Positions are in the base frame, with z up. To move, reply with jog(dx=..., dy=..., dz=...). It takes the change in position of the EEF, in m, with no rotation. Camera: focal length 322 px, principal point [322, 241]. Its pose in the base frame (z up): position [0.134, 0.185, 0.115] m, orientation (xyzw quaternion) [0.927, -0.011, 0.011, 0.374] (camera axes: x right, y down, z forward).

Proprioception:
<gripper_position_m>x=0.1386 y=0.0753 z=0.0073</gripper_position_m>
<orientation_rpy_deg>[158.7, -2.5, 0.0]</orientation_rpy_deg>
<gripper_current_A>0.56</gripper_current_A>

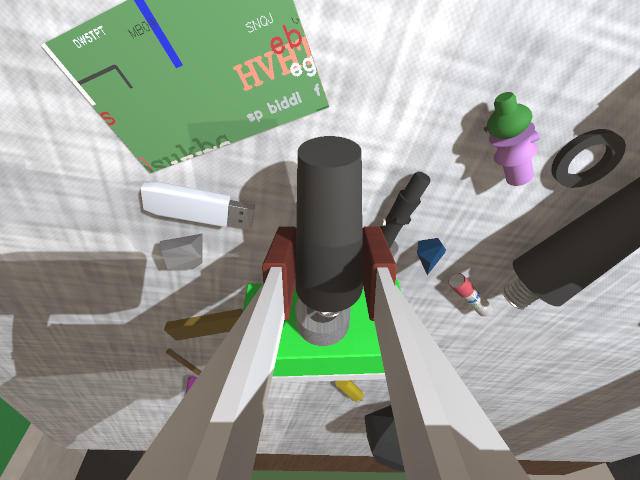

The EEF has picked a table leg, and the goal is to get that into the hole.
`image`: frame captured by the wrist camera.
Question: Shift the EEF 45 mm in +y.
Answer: jog(dx=0.0000, dy=0.0450, dz=0.0000)
